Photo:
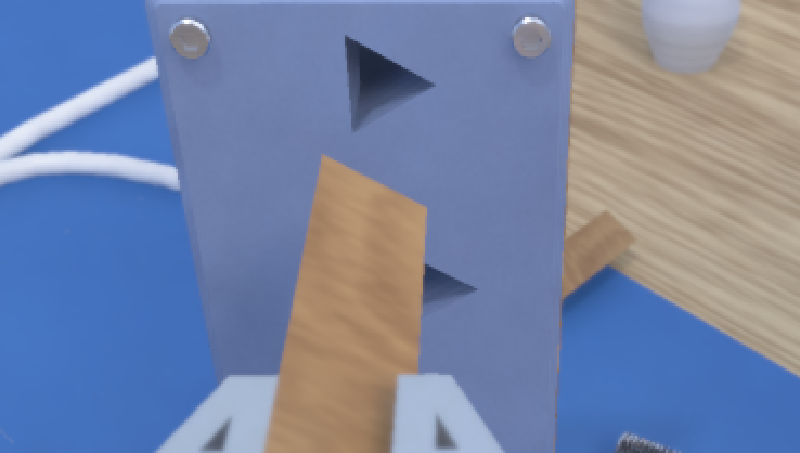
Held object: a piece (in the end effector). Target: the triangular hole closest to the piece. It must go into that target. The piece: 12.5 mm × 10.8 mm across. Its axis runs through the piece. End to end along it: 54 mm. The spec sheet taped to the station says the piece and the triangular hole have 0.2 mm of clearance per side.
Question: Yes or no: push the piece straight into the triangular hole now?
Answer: Yes. It's lined up and straight, so guide it straight in.
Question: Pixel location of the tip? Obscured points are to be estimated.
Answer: [361, 204]
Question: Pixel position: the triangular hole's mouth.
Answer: [377, 85]
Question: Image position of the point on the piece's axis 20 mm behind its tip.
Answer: [347, 304]
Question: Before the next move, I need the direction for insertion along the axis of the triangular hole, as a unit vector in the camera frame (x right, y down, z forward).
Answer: [-0.01, -0.68, 0.74]
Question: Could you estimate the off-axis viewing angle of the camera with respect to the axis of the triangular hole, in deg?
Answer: 23
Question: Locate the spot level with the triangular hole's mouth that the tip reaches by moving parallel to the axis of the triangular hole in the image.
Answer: [377, 85]
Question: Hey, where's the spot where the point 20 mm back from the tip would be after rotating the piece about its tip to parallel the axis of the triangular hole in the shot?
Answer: [347, 304]
